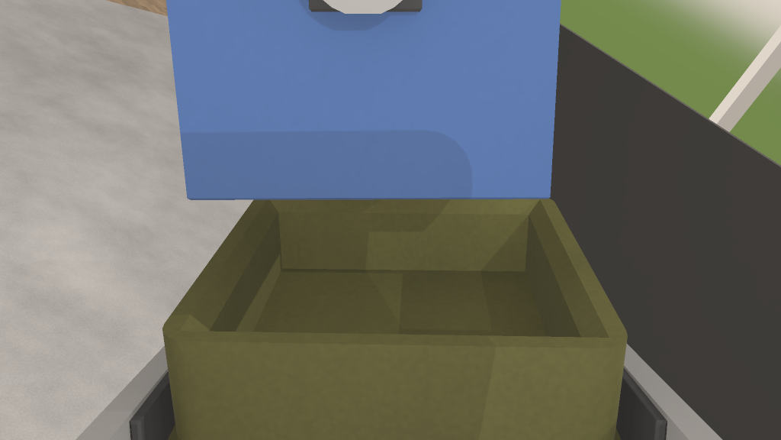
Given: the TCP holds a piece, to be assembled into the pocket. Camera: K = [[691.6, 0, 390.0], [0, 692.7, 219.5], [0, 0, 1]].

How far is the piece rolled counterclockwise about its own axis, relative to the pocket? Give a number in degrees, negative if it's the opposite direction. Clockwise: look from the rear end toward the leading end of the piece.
0
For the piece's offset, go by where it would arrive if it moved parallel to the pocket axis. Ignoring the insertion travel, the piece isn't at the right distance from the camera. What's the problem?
It's too far from the camera.
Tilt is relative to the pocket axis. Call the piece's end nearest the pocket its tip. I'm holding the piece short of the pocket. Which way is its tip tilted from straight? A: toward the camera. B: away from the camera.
A
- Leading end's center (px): (377, 160)
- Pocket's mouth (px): (398, 250)
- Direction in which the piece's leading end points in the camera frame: [0.02, 0.95, 0.30]
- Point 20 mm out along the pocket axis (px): (398, 105)
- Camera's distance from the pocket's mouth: 9.5 cm
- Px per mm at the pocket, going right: 7.3
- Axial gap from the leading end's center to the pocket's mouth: 11.0 mm
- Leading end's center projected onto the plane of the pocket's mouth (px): (378, 234)
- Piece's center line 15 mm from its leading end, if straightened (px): (376, 51)
